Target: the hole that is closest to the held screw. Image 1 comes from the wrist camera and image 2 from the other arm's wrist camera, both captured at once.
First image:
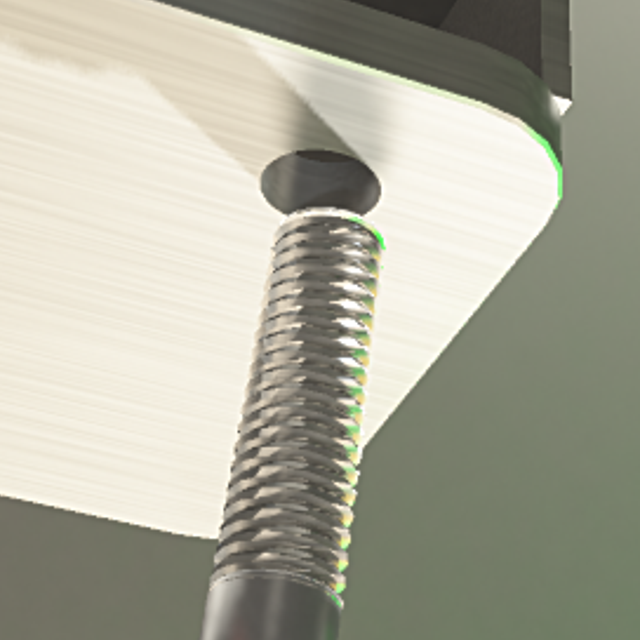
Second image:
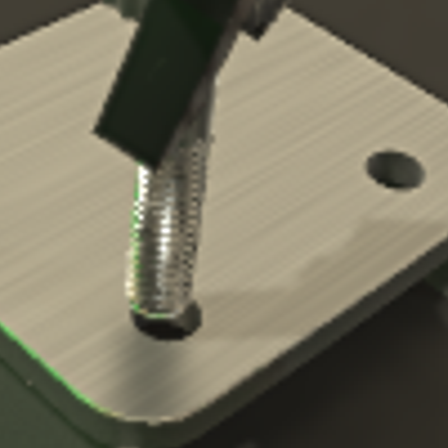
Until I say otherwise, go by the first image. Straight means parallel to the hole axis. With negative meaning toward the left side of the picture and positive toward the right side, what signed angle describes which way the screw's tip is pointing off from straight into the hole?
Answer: +2°

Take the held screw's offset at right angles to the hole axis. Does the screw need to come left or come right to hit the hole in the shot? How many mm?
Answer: Left, 1 mm

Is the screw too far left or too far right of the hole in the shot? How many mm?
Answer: Right, 1 mm

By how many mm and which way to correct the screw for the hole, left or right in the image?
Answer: 1 mm left

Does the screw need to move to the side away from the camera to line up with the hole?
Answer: No
